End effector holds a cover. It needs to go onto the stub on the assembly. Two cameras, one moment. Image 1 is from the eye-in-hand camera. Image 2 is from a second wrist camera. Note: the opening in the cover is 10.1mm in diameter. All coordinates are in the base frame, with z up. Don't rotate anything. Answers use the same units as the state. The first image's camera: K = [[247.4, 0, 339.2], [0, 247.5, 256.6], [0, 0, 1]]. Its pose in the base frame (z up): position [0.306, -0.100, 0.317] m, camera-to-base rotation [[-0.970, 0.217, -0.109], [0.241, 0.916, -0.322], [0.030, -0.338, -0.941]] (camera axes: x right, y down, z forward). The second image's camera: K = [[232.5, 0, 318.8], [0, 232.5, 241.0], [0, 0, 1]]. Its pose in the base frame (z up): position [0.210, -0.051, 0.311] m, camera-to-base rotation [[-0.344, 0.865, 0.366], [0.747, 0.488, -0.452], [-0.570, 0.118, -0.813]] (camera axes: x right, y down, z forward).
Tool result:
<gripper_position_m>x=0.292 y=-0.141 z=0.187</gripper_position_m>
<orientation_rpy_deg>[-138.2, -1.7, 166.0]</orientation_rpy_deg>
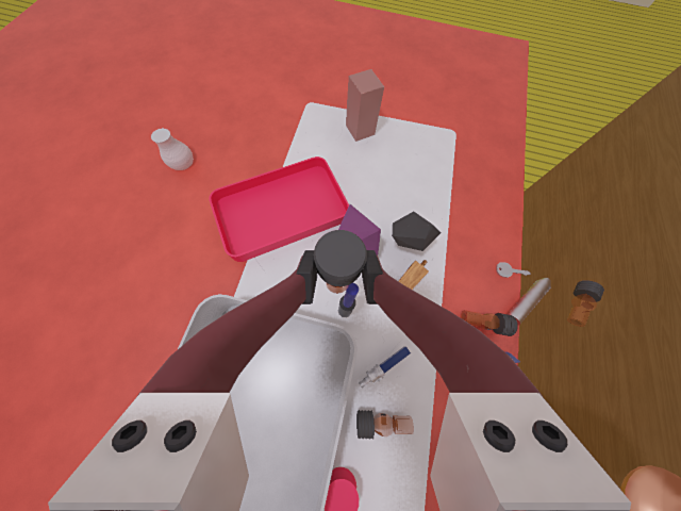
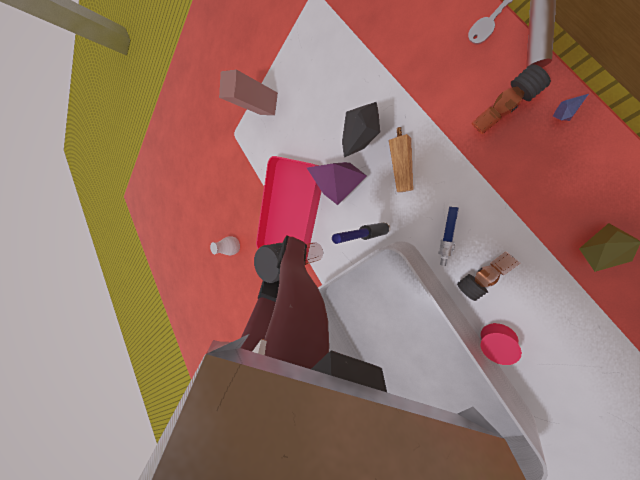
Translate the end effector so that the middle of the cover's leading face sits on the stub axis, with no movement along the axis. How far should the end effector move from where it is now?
x=-0.012 y=0.003 z=0.000
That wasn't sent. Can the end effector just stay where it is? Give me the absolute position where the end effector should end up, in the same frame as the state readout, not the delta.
x=0.292 y=-0.141 z=0.187
